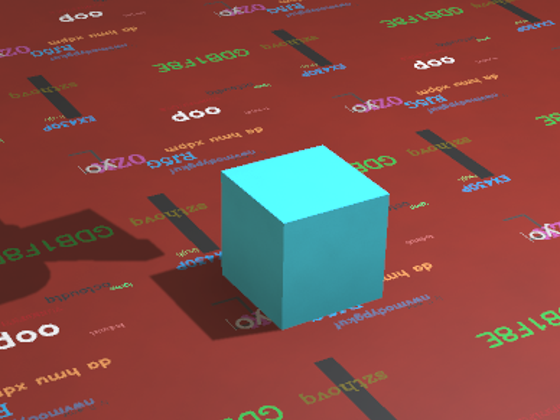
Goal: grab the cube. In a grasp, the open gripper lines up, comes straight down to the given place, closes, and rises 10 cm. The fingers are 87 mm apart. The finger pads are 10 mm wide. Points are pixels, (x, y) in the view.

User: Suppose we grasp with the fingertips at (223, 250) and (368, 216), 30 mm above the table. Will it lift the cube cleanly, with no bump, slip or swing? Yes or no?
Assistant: Yes
